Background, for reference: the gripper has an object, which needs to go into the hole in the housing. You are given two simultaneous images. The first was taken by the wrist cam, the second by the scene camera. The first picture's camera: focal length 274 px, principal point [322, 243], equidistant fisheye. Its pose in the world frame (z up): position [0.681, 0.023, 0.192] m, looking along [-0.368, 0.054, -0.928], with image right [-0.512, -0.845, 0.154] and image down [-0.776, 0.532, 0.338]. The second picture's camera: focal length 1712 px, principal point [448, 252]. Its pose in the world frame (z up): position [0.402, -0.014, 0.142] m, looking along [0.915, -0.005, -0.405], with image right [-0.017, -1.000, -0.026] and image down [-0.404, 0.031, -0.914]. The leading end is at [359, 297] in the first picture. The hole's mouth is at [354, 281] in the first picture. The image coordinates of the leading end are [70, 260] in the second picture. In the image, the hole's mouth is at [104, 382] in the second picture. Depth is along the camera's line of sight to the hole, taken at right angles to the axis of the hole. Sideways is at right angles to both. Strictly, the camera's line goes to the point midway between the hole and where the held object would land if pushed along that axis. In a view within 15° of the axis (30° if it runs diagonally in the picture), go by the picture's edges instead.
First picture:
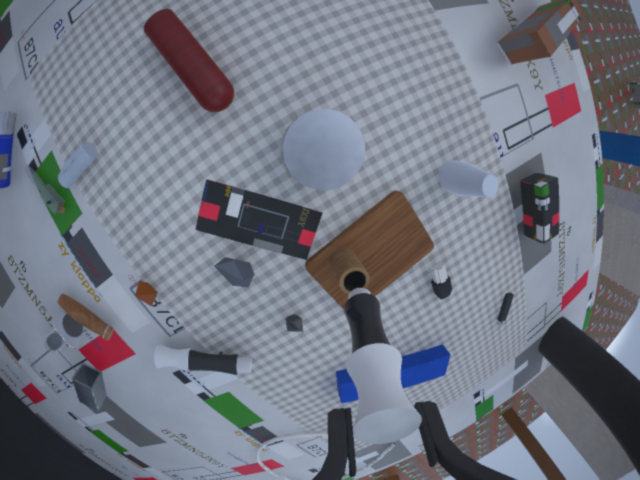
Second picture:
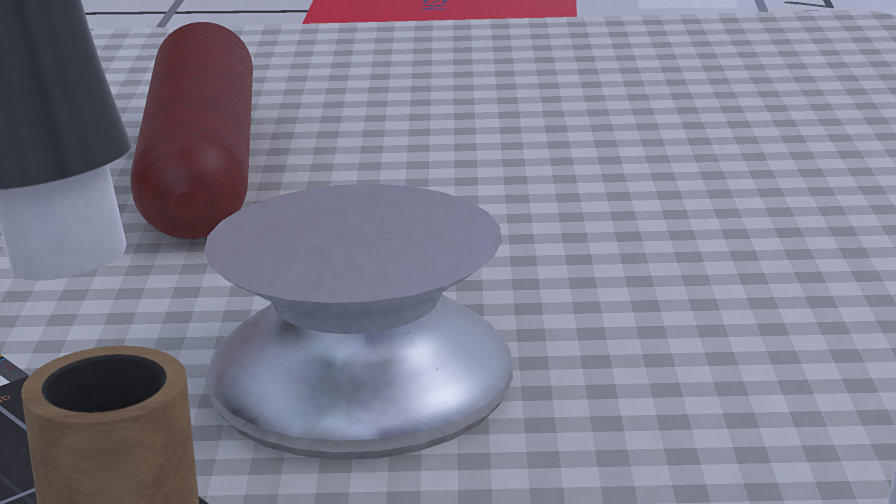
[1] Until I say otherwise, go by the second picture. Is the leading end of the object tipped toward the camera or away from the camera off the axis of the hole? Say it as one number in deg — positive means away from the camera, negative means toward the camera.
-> -7
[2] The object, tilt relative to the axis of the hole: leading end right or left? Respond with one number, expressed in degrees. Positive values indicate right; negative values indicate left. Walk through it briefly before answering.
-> Leading end at [70, 260]
20 mm back along its center line: [30, 97]
If it were straight, that would be at [49, 100]
The difference has a component of 19.0 px left
At about 8.99 px/mm, that's 19.0 / 8.99 = 2.1 mm
Its back end leans asin(2.1 / 20) = 6° that way, so its leading end points right
Final answer: 6
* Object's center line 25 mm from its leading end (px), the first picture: [365, 322]
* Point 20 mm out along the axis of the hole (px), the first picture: [363, 297]
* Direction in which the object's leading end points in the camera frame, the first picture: [0.00, -0.33, 0.94]
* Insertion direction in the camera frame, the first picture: [-0.15, -0.34, 0.93]
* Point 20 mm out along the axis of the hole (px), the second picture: [86, 232]
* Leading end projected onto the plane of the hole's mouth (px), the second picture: [85, 385]
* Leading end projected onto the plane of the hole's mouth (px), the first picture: [352, 284]
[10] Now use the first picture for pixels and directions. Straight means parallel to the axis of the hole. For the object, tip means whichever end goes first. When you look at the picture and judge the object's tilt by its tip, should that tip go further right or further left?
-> The tip should go further left.
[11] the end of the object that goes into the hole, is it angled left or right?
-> right
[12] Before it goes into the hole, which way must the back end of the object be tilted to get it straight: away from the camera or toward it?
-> The back end must be tilted 5° away from the camera.
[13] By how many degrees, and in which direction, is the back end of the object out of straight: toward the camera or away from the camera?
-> 5°, toward the camera
